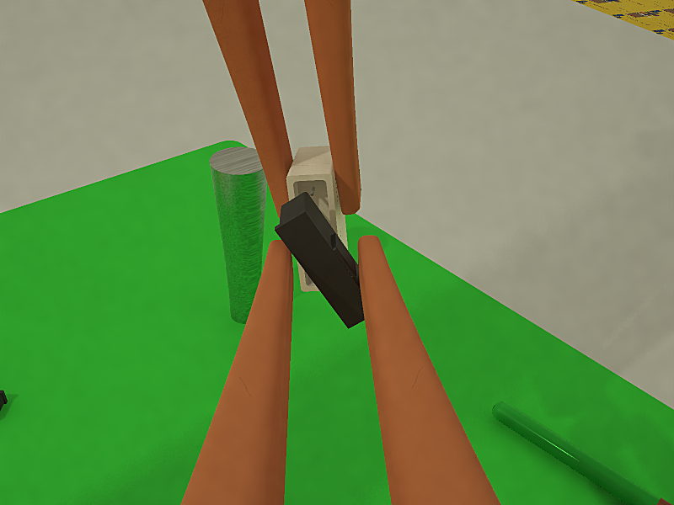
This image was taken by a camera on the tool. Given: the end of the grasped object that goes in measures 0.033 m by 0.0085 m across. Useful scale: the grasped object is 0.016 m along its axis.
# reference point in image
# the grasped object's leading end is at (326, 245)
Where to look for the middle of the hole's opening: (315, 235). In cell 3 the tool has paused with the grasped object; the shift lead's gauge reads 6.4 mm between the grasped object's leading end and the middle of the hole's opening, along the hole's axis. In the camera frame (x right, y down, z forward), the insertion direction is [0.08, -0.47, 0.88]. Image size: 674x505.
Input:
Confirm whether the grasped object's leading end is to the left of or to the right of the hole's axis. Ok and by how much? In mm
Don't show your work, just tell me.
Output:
right, 3.5 mm
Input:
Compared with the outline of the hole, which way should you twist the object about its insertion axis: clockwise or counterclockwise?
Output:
Twist it clockwise.
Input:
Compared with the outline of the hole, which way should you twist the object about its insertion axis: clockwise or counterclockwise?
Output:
Twist it clockwise.
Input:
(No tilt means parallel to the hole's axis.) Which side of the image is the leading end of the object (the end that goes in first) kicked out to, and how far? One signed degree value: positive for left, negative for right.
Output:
6.3°
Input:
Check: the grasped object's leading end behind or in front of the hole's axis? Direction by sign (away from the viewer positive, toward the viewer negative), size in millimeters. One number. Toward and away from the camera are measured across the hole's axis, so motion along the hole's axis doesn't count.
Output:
-1.2
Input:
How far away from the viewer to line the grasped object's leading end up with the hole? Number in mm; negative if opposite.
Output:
1.2
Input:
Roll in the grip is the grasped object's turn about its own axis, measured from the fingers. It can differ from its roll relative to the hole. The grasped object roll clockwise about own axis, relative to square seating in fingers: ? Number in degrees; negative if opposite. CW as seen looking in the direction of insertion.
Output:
-30.0
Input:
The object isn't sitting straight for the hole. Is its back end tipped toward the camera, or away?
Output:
Toward
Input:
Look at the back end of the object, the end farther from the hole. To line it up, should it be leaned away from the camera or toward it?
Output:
Away
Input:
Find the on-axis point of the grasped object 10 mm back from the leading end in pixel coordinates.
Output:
(327, 261)
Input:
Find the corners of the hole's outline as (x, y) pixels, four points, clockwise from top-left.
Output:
(292, 181), (325, 179), (336, 285), (306, 286)
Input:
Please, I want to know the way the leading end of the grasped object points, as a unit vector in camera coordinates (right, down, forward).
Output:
[-0.04, -0.45, 0.89]
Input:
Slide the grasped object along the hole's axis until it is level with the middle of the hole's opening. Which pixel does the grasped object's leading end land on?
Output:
(328, 234)
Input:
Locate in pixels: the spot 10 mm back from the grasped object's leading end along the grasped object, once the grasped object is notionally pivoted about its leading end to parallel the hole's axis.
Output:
(322, 262)
